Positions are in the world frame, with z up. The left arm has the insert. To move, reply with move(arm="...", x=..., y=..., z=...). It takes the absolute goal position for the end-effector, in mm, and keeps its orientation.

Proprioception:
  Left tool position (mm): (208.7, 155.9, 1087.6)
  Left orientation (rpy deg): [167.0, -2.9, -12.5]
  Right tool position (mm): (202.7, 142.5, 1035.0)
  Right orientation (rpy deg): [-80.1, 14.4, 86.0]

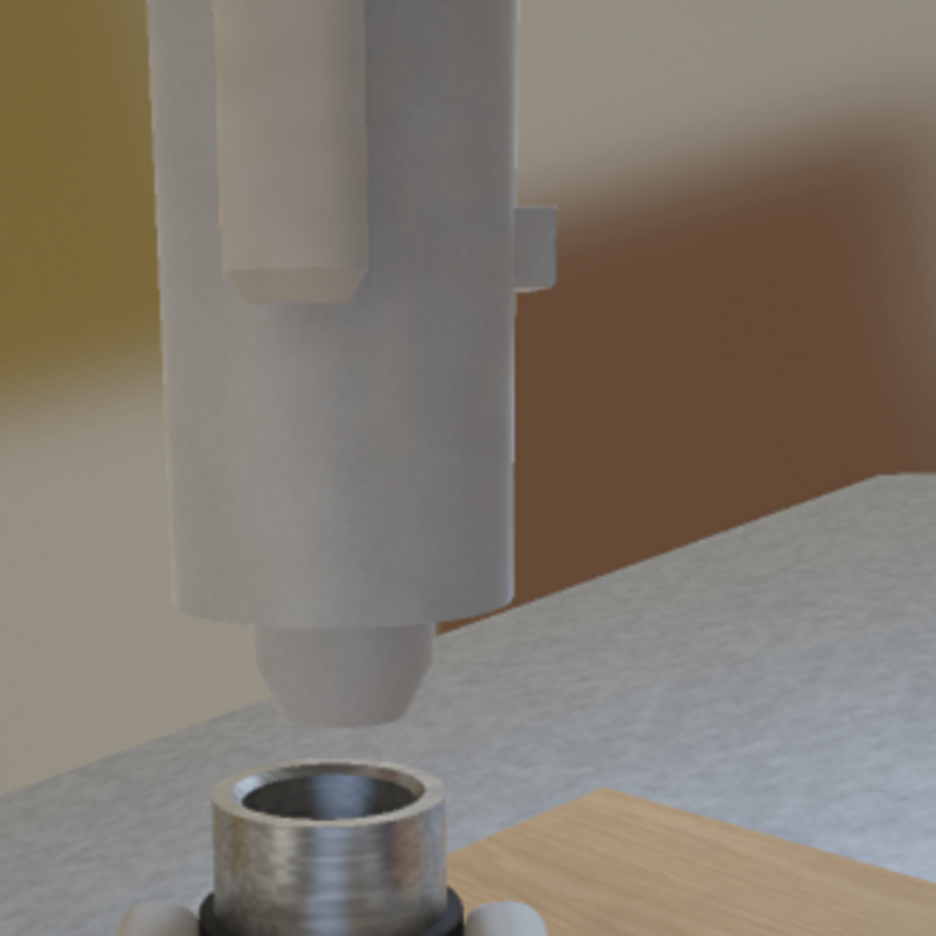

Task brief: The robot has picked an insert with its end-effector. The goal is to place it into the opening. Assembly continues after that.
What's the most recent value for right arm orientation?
[-80.1, 14.4, 86.0]
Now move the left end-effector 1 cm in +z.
move(arm="left", x=208.7, y=155.9, z=1097.6)
